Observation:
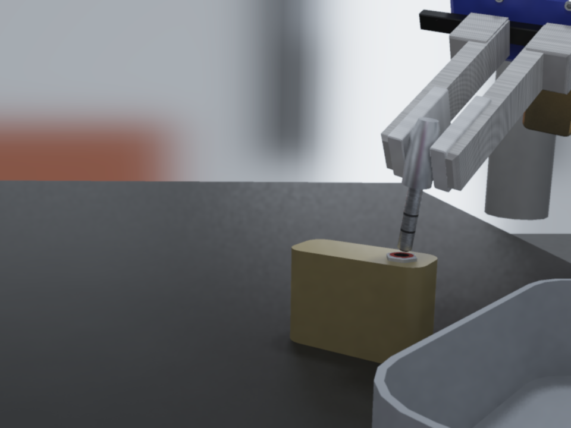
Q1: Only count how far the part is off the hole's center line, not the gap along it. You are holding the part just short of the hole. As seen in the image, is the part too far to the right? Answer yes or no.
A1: Yes
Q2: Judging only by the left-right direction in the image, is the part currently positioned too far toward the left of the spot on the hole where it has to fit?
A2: No
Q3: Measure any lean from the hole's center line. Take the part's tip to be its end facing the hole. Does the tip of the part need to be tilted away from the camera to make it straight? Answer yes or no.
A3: no
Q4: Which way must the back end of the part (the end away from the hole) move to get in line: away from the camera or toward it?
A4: Away from the camera
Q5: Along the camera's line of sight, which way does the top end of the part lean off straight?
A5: Toward the camera
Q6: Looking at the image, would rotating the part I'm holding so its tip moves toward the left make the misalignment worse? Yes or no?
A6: Yes
